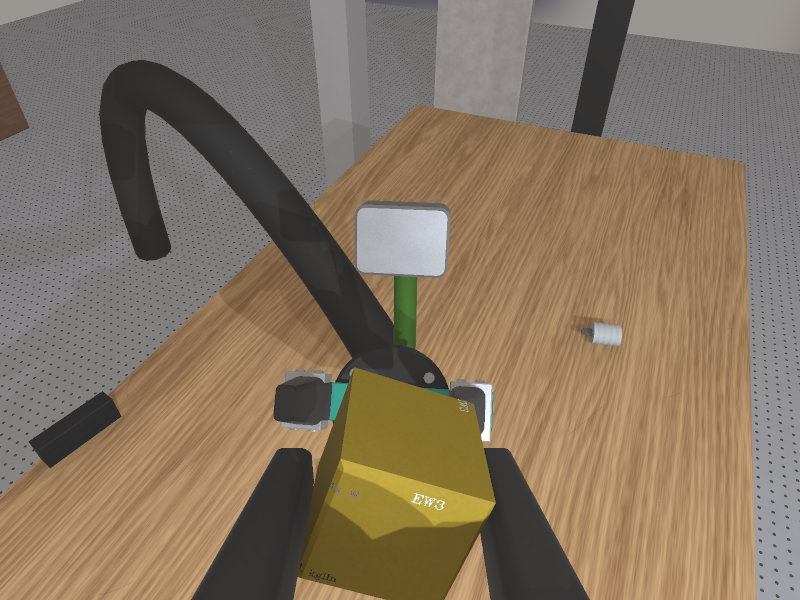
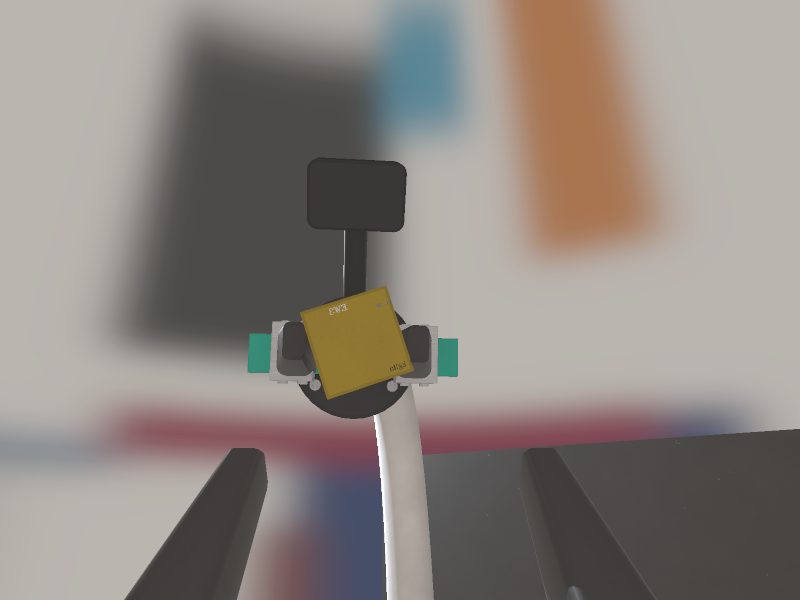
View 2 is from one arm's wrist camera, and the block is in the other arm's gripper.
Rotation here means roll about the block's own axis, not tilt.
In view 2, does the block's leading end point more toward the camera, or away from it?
toward
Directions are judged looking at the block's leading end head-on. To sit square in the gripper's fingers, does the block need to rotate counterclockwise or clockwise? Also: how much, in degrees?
20° clockwise
